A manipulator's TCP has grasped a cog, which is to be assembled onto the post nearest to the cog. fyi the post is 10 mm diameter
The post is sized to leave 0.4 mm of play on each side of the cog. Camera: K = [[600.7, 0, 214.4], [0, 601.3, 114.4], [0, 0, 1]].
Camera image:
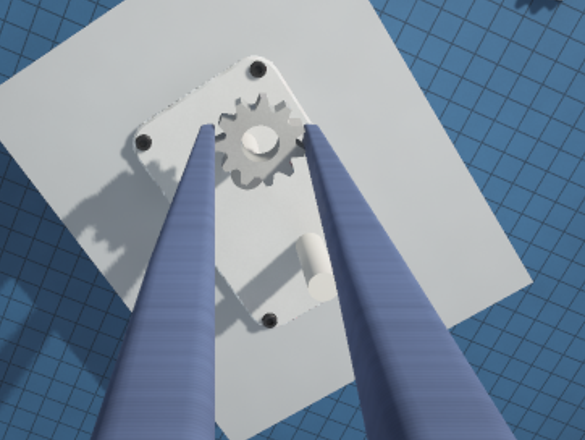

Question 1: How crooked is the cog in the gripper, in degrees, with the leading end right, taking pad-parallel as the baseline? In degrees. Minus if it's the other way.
+2
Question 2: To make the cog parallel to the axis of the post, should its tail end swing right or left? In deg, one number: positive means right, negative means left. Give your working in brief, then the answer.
Leading end at [259, 135]
10 mm back along its center line: [260, 147]
If it were straight, that would be at [262, 145]
The difference has a component of 1.6 px left
At about 3.64 px/mm, that's 1.6 / 3.64 = 0.4 mm
Its tail end leans asin(0.4 / 10) = 2° that way, so its leading end points right
=> +2
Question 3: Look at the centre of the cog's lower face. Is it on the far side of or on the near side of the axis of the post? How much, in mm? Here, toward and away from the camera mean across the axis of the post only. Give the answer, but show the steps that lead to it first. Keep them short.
Leading end at [259, 135], post at [247, 174]
Gap along the axis ≈ 2.2 mm
Pushed straight on, it lands at [258, 134]
Its miss has a component of 37.1 px to the near side
Scale that way ≈ 3.22 px/mm
Offset = 37.1 / 3.22 = 11.5 mm
=> Near side, 11.5 mm
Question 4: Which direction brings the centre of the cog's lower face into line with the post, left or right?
Left
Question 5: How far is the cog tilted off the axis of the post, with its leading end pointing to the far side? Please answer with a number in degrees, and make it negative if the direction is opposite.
-2
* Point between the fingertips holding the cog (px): [258, 133]
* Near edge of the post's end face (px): [244, 158]
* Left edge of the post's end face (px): [231, 177]
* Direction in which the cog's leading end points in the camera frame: [0.04, -0.27, 0.96]
